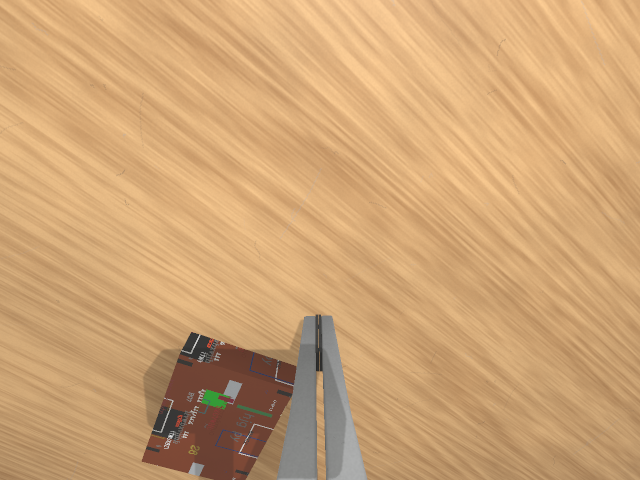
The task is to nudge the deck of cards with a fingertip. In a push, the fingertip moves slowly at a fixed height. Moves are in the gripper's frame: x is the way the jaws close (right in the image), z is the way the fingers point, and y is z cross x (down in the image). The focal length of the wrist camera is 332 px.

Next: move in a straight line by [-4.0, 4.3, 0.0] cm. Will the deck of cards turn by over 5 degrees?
No.

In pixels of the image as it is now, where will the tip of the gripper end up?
[246, 389]
